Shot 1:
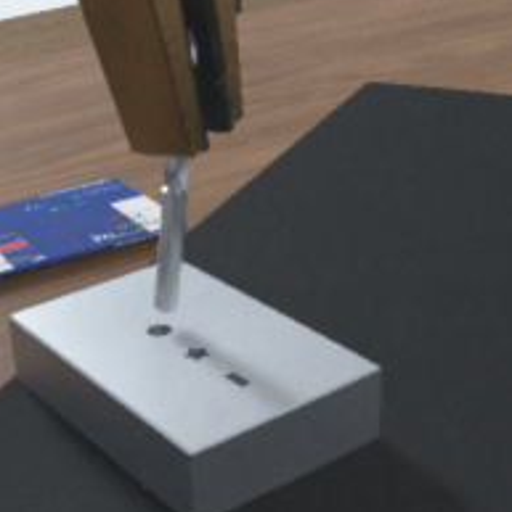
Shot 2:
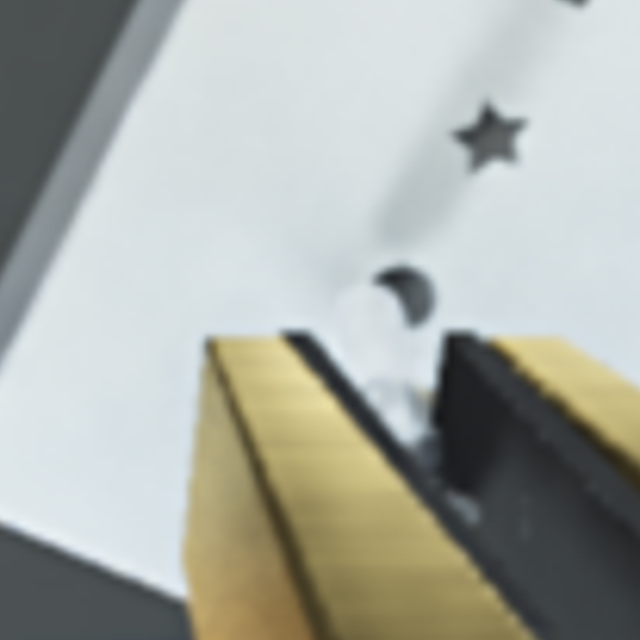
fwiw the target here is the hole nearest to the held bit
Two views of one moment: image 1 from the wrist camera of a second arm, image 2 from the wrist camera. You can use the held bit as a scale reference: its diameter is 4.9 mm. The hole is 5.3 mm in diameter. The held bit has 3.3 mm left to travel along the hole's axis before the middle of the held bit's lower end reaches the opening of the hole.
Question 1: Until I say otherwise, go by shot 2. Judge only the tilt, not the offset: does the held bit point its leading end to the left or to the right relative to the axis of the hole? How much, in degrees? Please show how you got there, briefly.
Leading end at [364, 316]
30 mm back along its center line: [401, 434]
If it were straight, that would be at [476, 475]
The difference has a component of 77.7 px to the left
At about 17.73 px/mm, that's 77.7 / 17.73 = 4.4 mm
Its rear end leans asin(4.4 / 30) = 8° that way, so its leading end points to the right
Final answer: Right, 8°
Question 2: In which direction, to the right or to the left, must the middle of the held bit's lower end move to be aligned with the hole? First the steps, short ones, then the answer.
Leading end at [364, 316], hole at [400, 299]
Gap along the axis ≈ 3.3 mm
Pushed straight in, it lands at [355, 301]
Its miss has a component of 44.6 px to the left
Scale that way ≈ 14.3 px/mm
Offset = 44.6 / 14.3 = 3.1 mm
Final answer: Right
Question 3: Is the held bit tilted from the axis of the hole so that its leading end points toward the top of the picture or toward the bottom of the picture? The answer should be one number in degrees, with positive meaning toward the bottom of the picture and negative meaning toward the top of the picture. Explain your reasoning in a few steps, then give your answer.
Leading end at [364, 316]
30 mm back along its center line: [401, 434]
If it were straight, that would be at [476, 475]
The difference has a component of 35.9 px toward the top of the picture
At about 16.06 px/mm, that's 35.9 / 16.06 = 2.2 mm
Its rear end leans asin(2.2 / 30) = 4° that way, so its leading end points toward the bottom of the picture
Final answer: +4
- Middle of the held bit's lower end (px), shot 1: [165, 309]
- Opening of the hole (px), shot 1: [159, 330]
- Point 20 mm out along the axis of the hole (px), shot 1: [152, 239]
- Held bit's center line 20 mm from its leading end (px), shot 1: [173, 215]
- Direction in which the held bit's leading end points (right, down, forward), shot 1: [-0.03, 0.92, 0.39]
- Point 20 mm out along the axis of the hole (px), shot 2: [472, 395]
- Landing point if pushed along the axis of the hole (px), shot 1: [166, 323]
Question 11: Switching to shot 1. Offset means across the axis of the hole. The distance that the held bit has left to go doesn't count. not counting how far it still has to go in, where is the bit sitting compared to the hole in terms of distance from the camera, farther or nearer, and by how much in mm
farther, 2.7 mm
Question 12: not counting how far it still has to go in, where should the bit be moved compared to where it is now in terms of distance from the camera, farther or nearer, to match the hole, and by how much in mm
nearer, 2.7 mm
